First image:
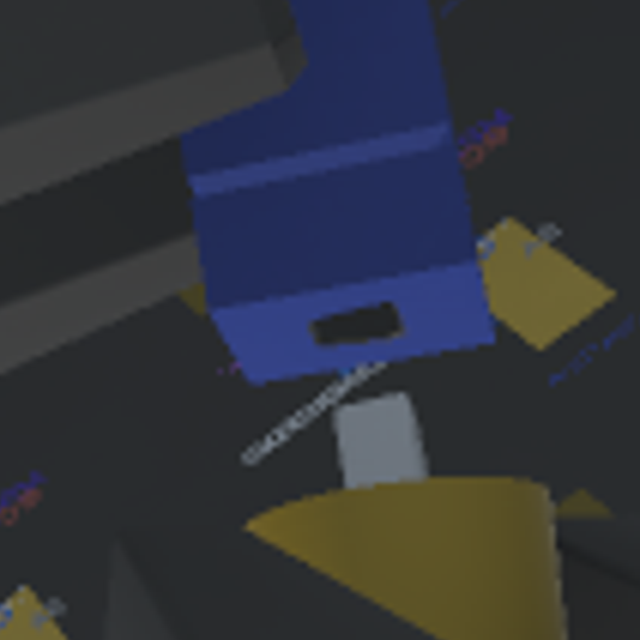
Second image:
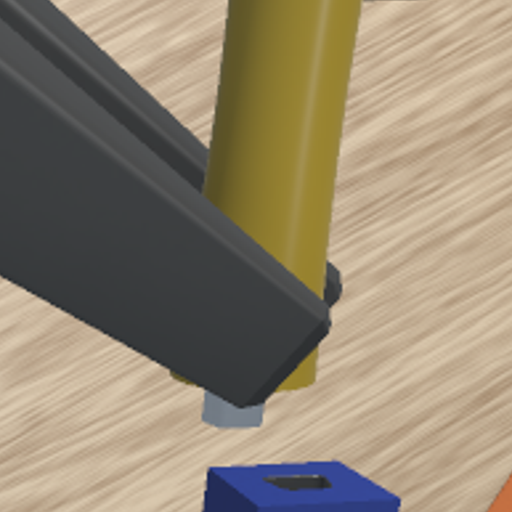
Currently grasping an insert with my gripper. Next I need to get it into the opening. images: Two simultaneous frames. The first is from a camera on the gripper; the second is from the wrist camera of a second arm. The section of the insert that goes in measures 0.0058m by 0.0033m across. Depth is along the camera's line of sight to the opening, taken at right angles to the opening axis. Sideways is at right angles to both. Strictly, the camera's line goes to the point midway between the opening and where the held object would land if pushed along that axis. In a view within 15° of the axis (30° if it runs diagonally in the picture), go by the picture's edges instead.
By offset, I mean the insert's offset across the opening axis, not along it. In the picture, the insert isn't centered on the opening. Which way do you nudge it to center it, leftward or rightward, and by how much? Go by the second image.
Rightward, 7.1 mm
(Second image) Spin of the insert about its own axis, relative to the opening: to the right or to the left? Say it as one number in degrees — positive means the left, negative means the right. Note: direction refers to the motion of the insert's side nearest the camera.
0
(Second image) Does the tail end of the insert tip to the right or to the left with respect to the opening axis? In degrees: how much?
0 degrees
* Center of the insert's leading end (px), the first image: (374,412)
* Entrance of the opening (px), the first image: (356,327)
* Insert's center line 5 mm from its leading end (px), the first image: (392,515)
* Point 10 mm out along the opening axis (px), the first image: (390,517)
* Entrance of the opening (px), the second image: (300,482)
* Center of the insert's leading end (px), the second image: (234,423)
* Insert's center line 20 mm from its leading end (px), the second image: (263,218)
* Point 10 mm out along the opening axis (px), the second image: (316,388)
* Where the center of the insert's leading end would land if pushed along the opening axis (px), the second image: (225,484)
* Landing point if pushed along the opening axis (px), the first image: (351,282)
